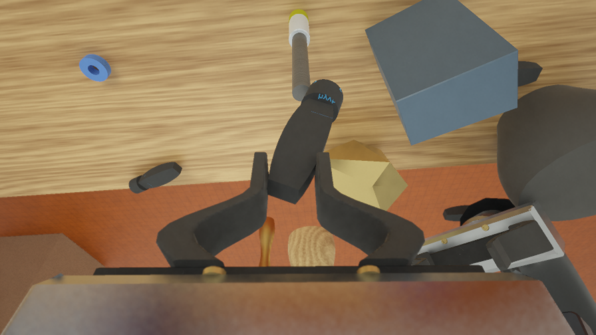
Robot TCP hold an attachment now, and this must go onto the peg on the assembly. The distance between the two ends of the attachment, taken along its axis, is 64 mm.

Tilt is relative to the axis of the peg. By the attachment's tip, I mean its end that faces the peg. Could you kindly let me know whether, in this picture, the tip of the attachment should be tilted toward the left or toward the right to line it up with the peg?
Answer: The tip should be tilted toward the left.
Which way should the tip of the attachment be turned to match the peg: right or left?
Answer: Left
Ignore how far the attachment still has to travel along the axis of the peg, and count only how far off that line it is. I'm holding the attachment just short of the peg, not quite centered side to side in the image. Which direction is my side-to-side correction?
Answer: Leftward.
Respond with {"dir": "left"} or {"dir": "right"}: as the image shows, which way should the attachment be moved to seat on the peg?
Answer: {"dir": "left"}
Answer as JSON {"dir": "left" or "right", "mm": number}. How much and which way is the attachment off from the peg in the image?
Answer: {"dir": "right", "mm": 11.6}
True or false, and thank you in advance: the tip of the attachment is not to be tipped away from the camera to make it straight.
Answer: True
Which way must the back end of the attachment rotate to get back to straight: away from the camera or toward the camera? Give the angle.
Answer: Away from the camera, 2°
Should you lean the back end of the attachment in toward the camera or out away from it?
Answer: away
